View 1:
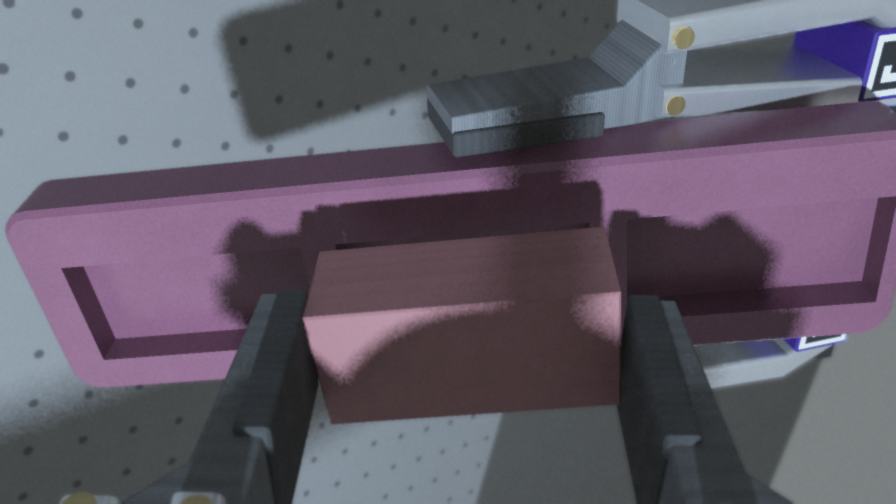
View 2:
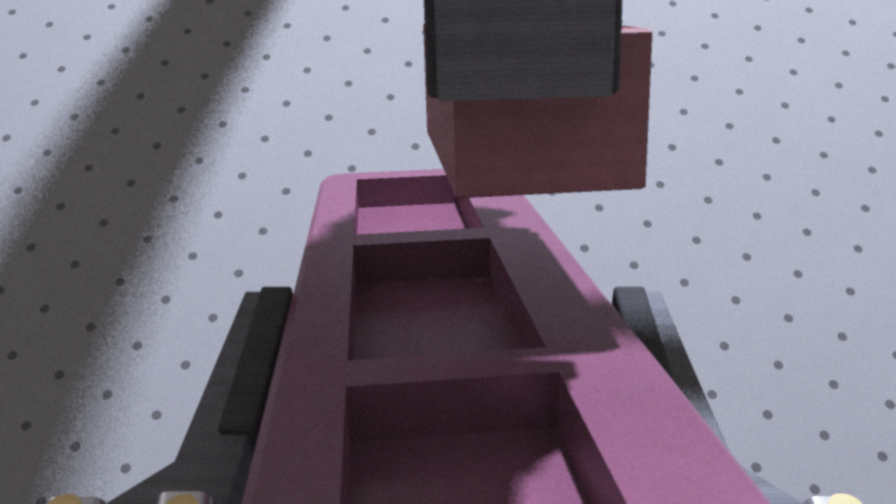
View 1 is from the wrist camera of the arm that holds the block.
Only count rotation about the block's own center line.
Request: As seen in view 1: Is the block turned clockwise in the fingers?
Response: no
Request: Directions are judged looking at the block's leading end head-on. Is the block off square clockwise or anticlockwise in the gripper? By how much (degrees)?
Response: clockwise, 7 deg
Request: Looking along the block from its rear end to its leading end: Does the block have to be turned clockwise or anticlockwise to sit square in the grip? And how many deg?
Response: clockwise, 7 deg
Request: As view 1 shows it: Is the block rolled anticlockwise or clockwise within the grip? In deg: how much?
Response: anticlockwise, 7 deg
